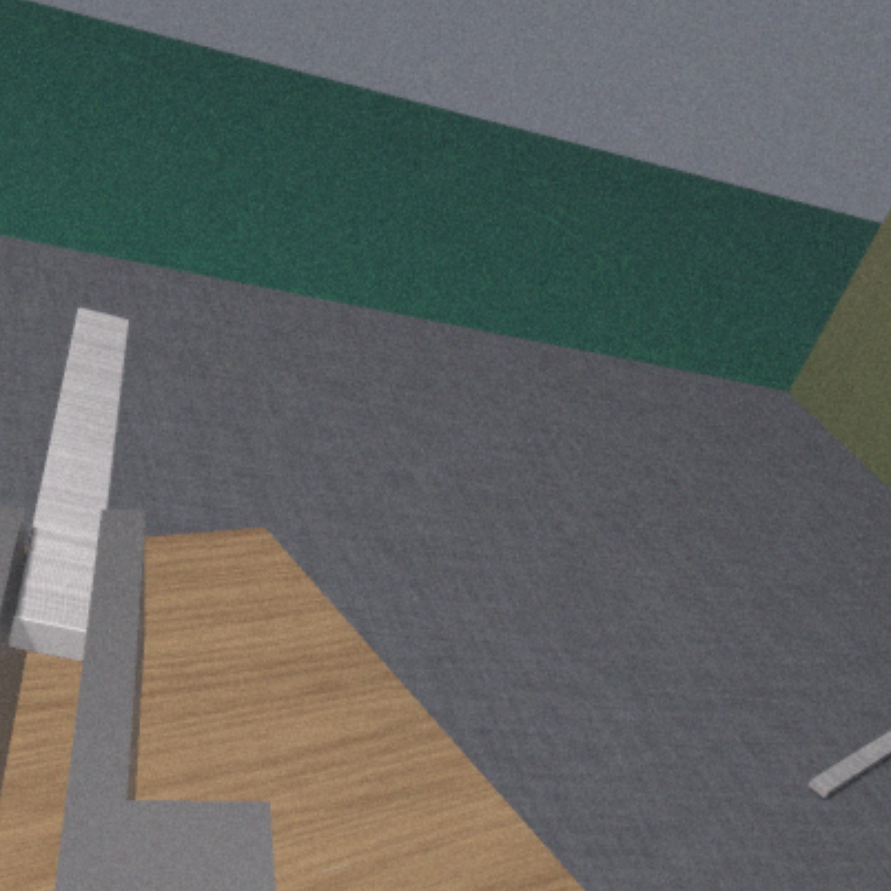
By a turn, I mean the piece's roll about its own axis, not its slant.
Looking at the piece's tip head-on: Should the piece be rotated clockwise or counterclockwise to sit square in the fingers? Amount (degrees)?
Clockwise, 13°
